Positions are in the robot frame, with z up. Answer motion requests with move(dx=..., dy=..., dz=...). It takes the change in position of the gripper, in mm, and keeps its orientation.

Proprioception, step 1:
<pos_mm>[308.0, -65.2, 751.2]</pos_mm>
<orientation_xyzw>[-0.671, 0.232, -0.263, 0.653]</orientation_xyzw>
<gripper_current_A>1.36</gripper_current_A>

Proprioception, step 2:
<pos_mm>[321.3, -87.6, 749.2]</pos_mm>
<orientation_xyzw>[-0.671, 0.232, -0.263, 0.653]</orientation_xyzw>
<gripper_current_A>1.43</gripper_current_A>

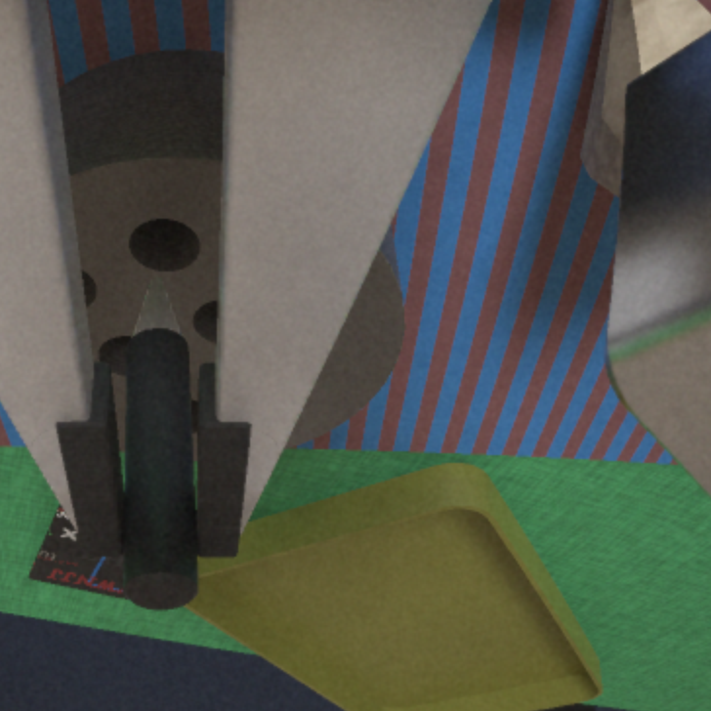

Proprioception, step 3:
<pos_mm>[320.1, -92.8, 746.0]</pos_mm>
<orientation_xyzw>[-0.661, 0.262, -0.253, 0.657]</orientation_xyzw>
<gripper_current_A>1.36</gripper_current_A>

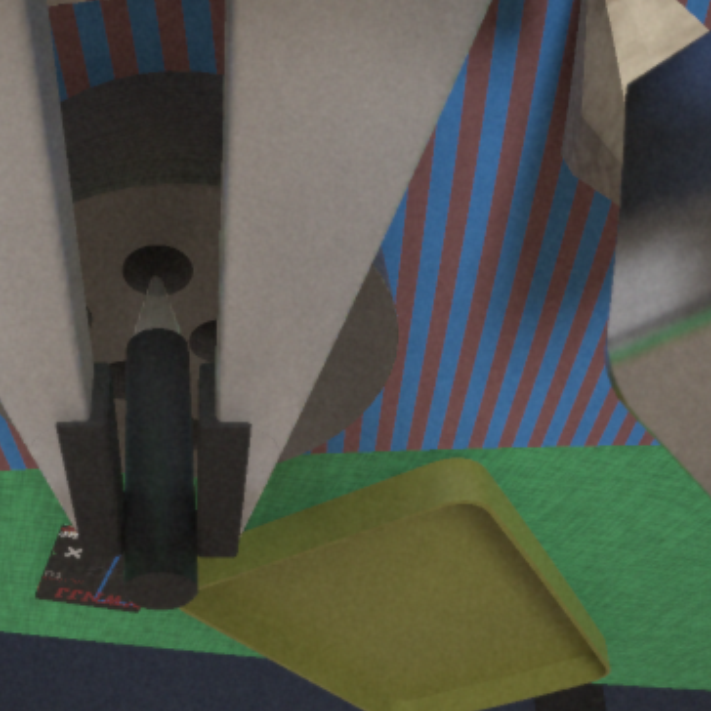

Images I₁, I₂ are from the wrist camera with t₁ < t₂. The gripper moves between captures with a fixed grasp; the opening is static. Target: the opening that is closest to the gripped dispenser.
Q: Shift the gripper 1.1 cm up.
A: move(dx=0.0, dy=0.0, dz=11.0)

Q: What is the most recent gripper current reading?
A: 1.36 A

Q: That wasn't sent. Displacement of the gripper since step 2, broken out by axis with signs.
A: [-1.2, -5.2, -3.2]
